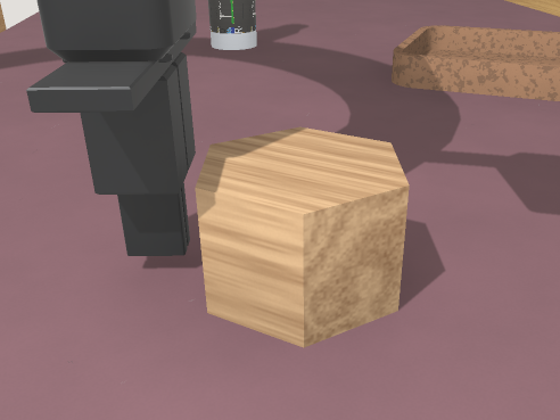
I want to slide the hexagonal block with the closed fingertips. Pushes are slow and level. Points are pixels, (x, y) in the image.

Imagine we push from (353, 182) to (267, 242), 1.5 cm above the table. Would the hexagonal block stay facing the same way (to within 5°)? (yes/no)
no
